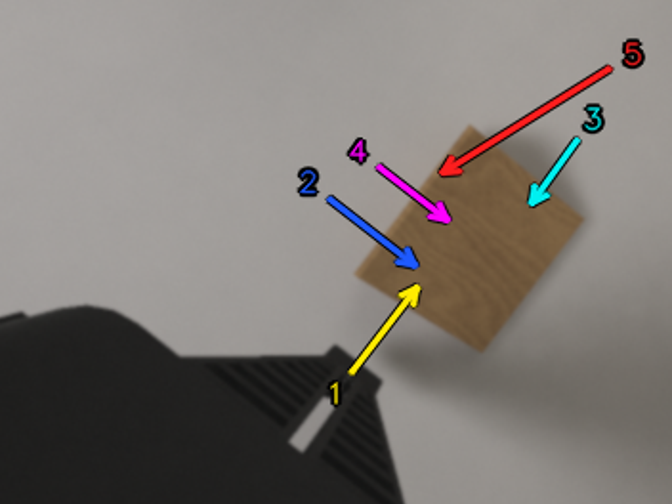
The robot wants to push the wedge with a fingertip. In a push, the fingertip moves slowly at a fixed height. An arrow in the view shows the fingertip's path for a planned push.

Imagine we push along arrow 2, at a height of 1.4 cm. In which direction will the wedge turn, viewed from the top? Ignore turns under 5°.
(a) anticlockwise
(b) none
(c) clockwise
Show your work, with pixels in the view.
The push goes from (329, 199) to (414, 265).
In the view, it goes mostly right.
The center of mass is at (461, 231).
The push's line passes below the center of mass.
Pushing right, below the center of mass, turns it counterclockwise.
Answer: a
